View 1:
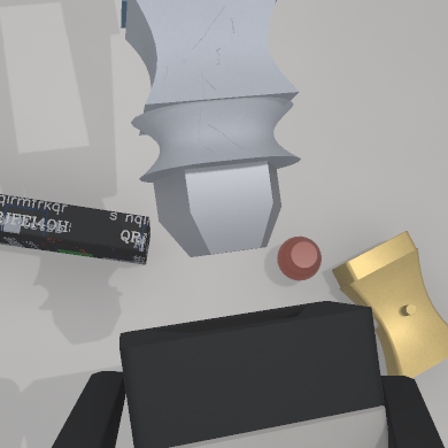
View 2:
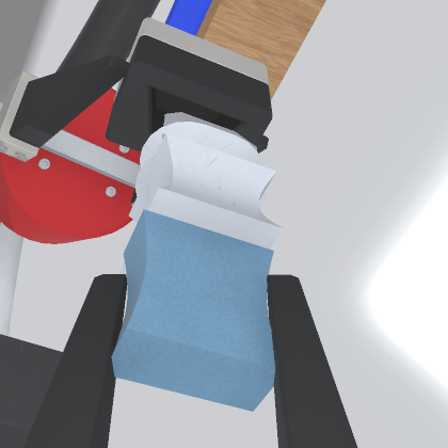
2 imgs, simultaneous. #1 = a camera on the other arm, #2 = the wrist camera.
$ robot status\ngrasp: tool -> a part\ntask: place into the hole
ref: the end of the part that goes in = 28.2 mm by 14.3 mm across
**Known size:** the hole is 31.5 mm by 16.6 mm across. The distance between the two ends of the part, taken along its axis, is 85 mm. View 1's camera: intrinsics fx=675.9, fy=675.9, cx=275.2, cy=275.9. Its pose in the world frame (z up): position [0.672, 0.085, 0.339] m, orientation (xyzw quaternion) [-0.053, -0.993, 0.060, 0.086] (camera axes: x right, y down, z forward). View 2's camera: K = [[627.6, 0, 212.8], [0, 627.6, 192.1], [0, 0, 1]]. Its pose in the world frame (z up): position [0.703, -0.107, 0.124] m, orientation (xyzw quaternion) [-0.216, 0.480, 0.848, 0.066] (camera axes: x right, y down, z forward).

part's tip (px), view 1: (232, 251)
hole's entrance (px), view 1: (238, 321)
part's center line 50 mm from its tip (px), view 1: (199, 18)
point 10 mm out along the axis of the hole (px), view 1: (231, 272)
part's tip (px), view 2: (202, 133)
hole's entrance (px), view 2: (187, 126)
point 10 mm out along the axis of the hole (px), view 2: (186, 143)
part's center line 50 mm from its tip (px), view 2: (198, 247)
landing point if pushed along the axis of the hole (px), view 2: (203, 108)
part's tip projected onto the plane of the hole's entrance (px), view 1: (241, 316)
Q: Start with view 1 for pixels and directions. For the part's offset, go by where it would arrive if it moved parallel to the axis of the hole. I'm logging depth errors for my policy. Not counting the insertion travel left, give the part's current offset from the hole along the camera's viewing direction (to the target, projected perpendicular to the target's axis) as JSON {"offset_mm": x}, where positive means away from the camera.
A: {"offset_mm": 8}
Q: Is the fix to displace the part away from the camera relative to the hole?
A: No
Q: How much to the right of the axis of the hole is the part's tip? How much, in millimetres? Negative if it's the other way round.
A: 1
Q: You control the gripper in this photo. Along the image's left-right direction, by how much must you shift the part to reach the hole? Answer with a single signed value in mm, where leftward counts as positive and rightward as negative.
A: +1 mm
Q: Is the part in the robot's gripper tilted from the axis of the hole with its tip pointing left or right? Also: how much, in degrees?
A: 0°
